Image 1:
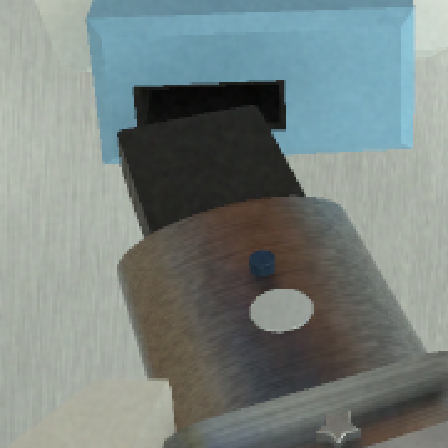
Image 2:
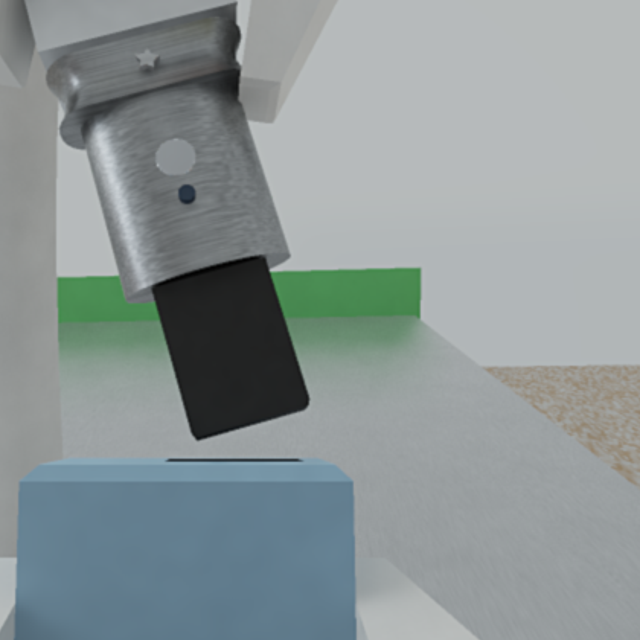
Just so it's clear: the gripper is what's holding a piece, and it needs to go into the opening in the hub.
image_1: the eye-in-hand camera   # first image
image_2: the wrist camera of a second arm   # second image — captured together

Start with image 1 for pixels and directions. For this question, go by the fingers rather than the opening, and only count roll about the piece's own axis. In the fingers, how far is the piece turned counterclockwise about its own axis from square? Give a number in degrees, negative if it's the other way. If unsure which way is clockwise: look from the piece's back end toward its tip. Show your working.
Across its tip, its midline runs from (121, 148) to (253, 122)
Square in the fingers, that would run from (122, 150) to (253, 120)
So it's rolled about 2° clockwise
=> -2

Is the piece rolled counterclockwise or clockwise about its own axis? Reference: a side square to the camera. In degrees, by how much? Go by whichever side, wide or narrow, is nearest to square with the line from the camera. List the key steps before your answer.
Across its tip, its midline runs from (121, 148) to (253, 122)
Square to the camera, that would run from (125, 162) to (250, 108)
So it's rolled about 15° clockwise
=> 15° clockwise

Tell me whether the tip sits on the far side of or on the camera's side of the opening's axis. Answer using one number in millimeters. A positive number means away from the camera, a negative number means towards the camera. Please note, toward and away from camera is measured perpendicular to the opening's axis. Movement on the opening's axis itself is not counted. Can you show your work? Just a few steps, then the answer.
Image 1: tip at (188, 135), opening at (211, 108)
Image 2: tip at (251, 423), opening at (234, 460)
Let g be the gap along the axis, d the offset away from image 1's camera, and s the offset to the right in image 1
s ≈ -2.4 mm
In image 1 it looks 3.5 mm out along the axis: 0.45 g + 0.89 d + 0.02 s = 3.5
In image 2 it looks 5.2 mm out along the axis: 1.0 g + 0.05 d + 0.01 s = 5.2
Solving: g = 5.2 mm, d = 1.4 mm
=> 1.4

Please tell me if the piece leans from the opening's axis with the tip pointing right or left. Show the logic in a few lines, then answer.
Tip at (188, 135)
50 mm back along its center line: (313, 421)
If it were straight, that would be at (152, 405)
The difference has a component of 163.8 px right
At about 11.31 px/mm, that's 163.8 / 11.31 = 14.5 mm
Its back end leans asin(14.5 / 50) = 17° that way, so its tip points left
=> Left

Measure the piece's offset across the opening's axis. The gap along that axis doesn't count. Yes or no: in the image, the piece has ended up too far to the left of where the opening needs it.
Yes

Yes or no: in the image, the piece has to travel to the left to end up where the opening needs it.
No

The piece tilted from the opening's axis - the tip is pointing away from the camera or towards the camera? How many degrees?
3° towards
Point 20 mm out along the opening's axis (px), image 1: (203, 187)
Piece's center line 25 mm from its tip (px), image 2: (205, 265)
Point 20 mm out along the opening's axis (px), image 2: (233, 321)
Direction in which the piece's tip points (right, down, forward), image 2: [0.28, 0.94, -0.21]
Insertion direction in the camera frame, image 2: [0.00, 0.99, -0.11]
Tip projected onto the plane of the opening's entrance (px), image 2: (252, 459)
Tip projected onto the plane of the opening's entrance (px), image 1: (191, 116)

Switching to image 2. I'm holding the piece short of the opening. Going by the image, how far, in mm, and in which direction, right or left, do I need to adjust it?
2.6 mm, left

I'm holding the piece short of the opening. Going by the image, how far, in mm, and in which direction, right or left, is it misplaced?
2.6 mm, right

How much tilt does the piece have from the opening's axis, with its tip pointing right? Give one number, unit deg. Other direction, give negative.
16

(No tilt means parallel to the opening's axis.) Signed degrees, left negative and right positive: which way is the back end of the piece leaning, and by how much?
-16°
